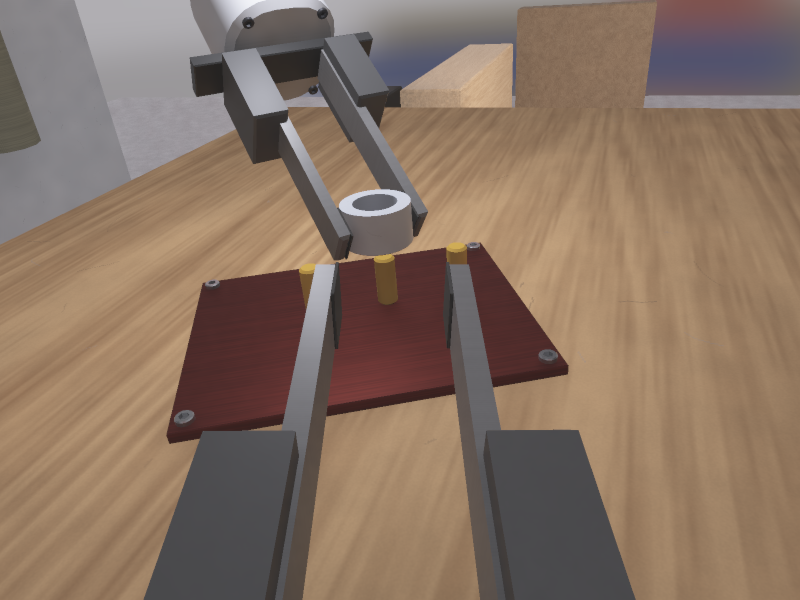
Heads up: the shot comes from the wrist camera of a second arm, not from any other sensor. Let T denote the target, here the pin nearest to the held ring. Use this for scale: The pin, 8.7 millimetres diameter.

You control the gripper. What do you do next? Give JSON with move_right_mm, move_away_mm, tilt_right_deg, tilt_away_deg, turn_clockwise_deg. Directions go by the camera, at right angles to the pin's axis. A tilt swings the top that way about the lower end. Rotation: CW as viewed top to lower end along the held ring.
{"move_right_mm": 1.5, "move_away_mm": 0.4, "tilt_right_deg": 0, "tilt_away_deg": 0, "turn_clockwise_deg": 0}
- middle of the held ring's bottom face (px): (378, 240)
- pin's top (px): (383, 256)
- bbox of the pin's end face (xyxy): [375, 252, 391, 259]
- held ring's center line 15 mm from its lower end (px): (375, 206)
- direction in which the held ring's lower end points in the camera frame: [0.07, 0.86, 0.51]
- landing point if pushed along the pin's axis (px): (380, 256)
